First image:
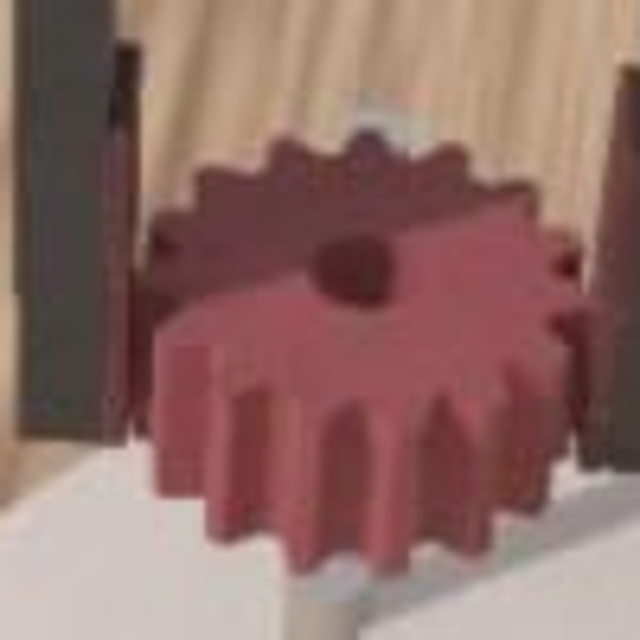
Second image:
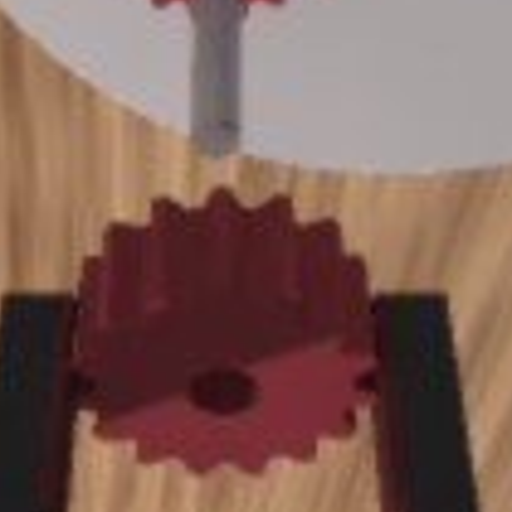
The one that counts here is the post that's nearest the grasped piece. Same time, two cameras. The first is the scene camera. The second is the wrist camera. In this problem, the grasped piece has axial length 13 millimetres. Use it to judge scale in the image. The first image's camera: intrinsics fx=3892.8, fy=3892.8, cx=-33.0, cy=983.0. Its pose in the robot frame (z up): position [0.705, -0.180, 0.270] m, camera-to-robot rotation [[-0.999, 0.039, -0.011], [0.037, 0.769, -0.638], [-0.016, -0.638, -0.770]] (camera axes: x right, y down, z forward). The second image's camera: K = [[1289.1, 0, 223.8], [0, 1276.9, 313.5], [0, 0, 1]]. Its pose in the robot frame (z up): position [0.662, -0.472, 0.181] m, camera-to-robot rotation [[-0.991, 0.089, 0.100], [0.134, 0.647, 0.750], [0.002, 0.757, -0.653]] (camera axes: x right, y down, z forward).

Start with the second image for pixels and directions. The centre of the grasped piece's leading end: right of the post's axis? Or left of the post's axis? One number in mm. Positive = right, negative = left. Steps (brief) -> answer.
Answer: Leading end at (223, 290), post at (215, 139)
Gap along the axis ≈ 18.3 mm
Pushed straight on, it lands at (223, 169)
Its miss has a component of 7.7 px right
Scale that way ≈ 9.07 px/mm
Offset = 7.7 / 9.07 = 0.8 mm
Answer: 0.8
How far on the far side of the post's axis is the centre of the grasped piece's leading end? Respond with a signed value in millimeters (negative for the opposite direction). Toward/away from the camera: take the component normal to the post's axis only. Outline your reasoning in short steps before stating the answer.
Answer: The second image: leading end at (223, 290), post at (215, 139)
The first image: leading end at (351, 426), post at (326, 574)
Let g be the gap along the axis, d the offset away from the second image's camera, and s the offset to the right in the second image
s ≈ 0.8 mm
In the second image it looks 15.5 mm out along the axis: 0.66 g + 0.75 d = 15.5
In the first image it looks 10.0 mm out along the axis: 0.72 g - 0.7 d + 0.01 s = 10.0
Solving: g = 18.3 mm, d = 4.6 mm
Answer: 4.6
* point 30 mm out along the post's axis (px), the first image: (351, 245)
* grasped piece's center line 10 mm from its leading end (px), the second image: (224, 366)
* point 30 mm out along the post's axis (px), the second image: (215, 350)
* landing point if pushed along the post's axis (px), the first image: (335, 619)
